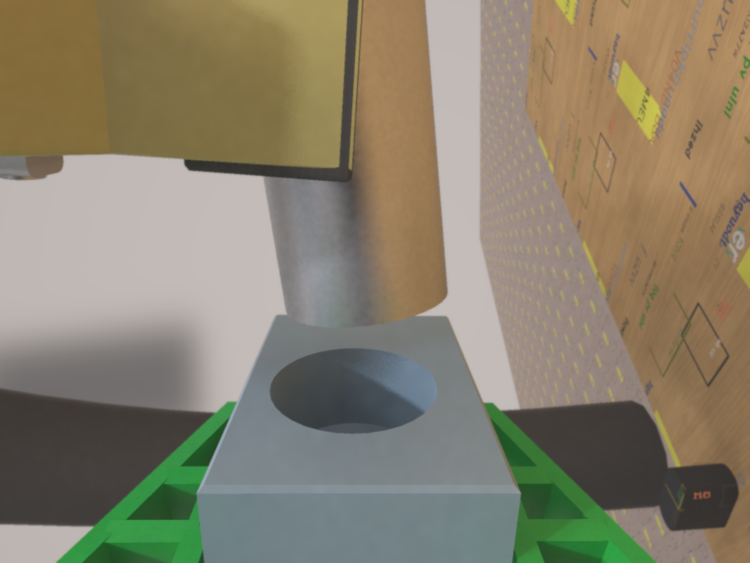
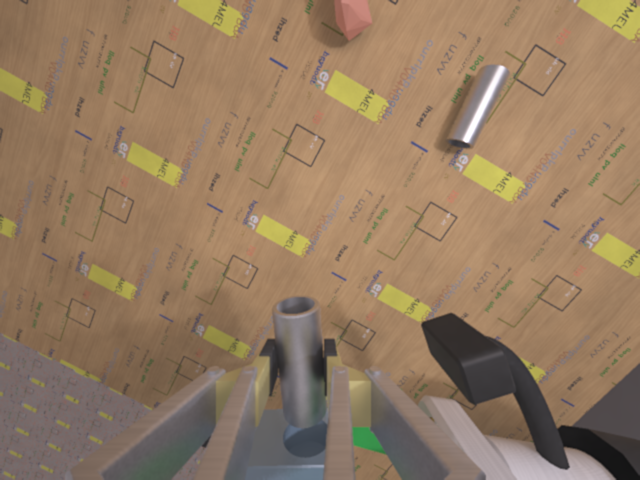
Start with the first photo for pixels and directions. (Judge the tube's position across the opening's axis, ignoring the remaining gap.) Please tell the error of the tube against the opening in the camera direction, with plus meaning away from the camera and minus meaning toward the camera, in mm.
+0.7 mm

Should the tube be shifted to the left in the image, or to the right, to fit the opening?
It should be shifted to the left.

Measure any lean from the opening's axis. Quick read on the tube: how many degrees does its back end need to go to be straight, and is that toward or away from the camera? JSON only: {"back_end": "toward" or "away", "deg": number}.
{"back_end": "toward", "deg": 3}

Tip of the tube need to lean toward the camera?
No

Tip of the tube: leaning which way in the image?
Right
